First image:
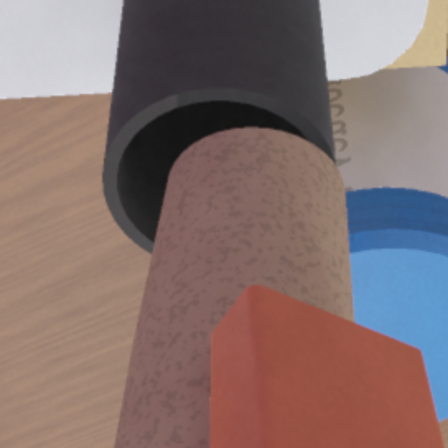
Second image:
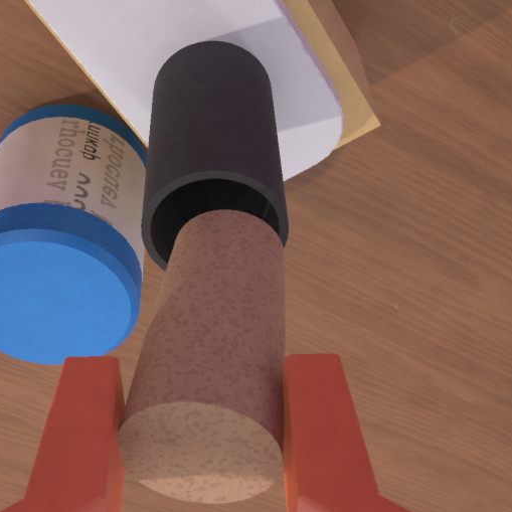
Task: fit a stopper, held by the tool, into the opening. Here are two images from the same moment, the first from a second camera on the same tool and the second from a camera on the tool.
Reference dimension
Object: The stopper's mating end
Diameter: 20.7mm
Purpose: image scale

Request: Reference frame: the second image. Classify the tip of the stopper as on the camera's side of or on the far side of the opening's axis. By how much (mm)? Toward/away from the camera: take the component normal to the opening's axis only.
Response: 3.0 mm to the far side

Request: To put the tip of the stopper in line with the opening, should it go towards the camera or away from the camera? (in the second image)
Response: towards
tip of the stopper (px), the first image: (255, 193)
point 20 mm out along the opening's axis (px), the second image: (216, 316)
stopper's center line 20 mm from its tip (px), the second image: (216, 339)
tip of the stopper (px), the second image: (229, 253)
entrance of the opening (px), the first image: (219, 185)
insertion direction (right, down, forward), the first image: [0.00, -0.67, 0.74]
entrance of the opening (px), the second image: (214, 231)
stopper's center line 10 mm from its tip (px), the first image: (250, 266)
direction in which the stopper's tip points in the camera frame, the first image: [0.06, -0.75, 0.66]
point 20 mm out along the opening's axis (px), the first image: (218, 319)

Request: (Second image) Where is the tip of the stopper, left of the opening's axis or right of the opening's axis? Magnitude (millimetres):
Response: 2.3 mm right

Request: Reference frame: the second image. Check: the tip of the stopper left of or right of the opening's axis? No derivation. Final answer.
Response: right
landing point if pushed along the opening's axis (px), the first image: (255, 181)

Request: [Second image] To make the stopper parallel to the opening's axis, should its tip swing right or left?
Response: left

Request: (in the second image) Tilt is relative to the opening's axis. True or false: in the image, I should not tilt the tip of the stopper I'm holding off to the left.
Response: False
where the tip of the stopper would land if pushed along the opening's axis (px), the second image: (228, 245)
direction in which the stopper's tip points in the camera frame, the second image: [0.12, -0.67, 0.74]

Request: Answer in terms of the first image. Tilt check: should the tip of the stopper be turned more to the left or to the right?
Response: left

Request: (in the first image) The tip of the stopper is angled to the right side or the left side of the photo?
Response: It is angled to the right side.
